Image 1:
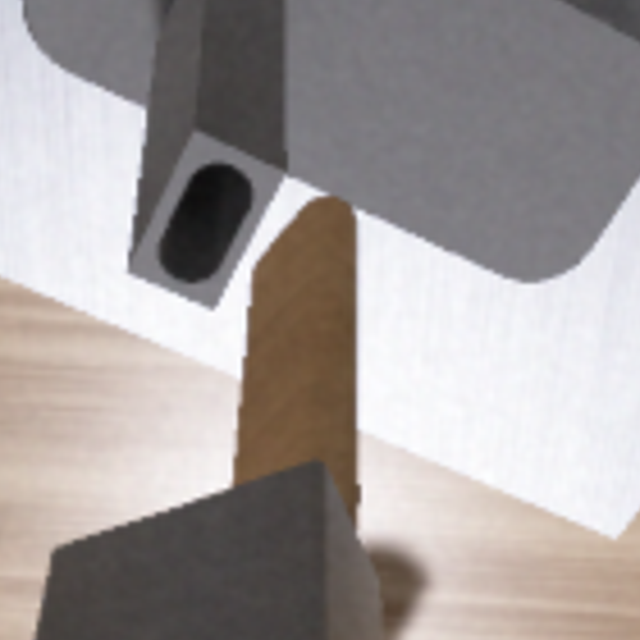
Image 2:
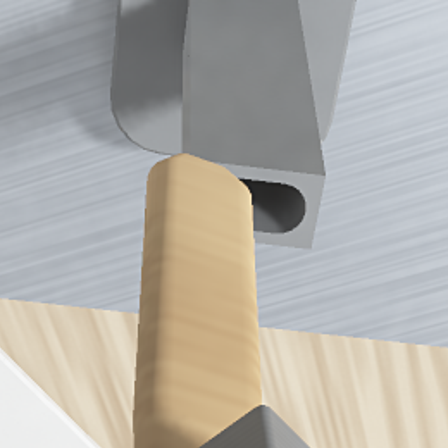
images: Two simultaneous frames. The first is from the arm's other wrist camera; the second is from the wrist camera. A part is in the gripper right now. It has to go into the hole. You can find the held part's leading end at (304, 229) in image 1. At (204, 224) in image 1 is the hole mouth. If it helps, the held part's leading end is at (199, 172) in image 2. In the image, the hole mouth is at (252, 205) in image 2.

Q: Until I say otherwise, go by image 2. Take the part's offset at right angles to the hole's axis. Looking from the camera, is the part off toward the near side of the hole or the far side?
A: Near side

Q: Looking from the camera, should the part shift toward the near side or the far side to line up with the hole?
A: Far side

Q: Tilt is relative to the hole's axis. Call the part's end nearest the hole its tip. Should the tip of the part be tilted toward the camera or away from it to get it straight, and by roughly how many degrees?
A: Away from the camera, 2°

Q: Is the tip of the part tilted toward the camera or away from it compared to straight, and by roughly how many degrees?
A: Toward the camera, 2°

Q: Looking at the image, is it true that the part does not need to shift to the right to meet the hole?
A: No

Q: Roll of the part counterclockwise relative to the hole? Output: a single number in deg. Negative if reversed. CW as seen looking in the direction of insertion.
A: -13

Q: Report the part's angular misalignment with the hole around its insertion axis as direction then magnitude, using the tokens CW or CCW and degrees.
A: CW 13

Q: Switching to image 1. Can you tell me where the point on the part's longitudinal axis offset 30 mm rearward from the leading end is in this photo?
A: (296, 417)

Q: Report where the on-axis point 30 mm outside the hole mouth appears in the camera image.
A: (193, 406)

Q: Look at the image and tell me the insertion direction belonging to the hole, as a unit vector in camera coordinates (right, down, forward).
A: [0.00, -0.68, 0.73]

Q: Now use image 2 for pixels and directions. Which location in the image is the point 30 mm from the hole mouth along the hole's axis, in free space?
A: (261, 350)

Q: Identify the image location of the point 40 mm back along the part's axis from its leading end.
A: (198, 402)

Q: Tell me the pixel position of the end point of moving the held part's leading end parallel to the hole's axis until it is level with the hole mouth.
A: (199, 142)

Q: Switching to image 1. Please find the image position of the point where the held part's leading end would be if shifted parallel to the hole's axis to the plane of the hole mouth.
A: (303, 190)
